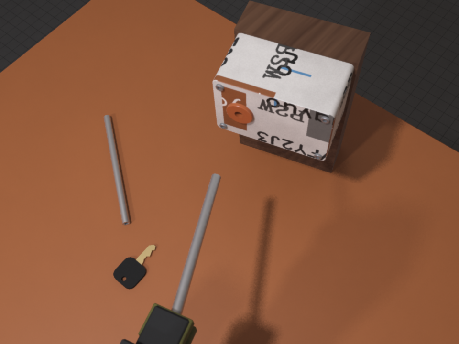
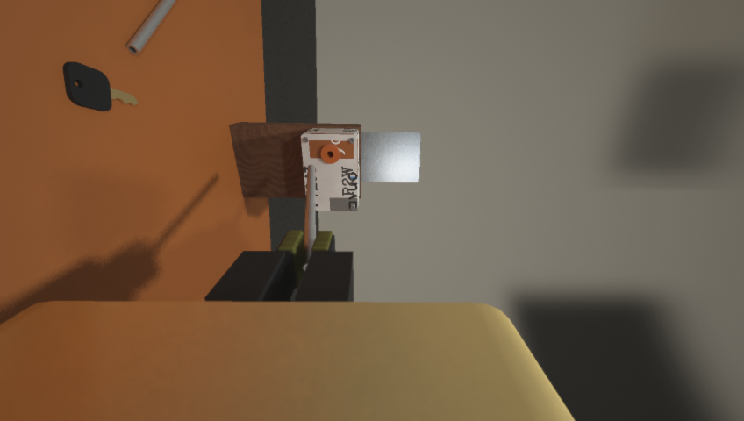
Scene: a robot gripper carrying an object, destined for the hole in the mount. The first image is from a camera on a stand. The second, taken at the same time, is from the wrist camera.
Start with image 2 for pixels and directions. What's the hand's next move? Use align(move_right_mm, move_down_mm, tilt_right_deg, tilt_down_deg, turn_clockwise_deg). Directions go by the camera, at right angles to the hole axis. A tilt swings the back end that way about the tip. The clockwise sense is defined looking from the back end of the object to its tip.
align(10.1, -1.5, -9, -11, 0)
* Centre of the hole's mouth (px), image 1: (239, 115)
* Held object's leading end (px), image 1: (216, 176)
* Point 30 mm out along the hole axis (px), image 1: (222, 149)
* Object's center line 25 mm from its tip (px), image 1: (207, 206)
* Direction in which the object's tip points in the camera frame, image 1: [0.21, -0.77, 0.60]
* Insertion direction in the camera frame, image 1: [0.38, -0.82, 0.43]
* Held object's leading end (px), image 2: (311, 168)
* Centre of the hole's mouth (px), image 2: (330, 154)
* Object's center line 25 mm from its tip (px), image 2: (311, 182)
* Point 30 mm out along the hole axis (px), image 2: (325, 161)
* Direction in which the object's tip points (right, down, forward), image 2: [-0.17, -0.57, 0.81]
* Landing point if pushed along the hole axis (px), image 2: (320, 155)
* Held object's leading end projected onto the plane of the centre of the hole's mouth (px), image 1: (241, 123)
